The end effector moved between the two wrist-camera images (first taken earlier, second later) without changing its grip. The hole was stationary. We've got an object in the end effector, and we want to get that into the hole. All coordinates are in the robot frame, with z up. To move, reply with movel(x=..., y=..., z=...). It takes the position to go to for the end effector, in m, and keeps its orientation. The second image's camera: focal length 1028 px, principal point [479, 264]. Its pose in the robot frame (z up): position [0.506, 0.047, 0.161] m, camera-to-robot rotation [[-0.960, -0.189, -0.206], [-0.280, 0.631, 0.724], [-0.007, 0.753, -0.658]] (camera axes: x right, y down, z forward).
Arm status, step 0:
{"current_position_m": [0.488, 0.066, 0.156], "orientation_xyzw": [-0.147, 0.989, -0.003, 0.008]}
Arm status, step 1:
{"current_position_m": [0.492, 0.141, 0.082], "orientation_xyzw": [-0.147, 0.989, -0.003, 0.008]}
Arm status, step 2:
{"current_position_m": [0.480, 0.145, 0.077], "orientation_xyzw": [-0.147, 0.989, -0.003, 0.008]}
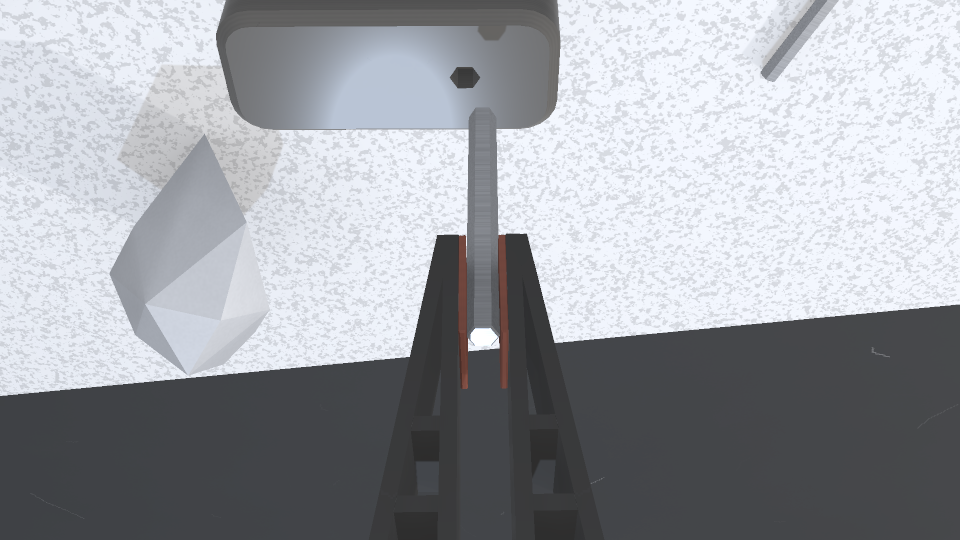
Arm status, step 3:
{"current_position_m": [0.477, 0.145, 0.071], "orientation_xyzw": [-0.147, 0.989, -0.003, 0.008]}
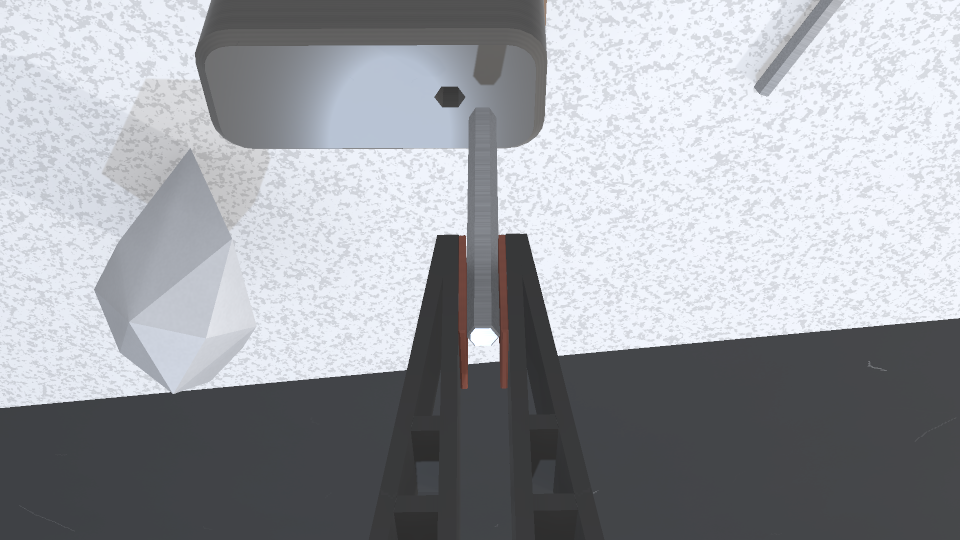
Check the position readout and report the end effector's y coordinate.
0.145 m
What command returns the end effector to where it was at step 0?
movel(x=0.488, y=0.066, z=0.156)
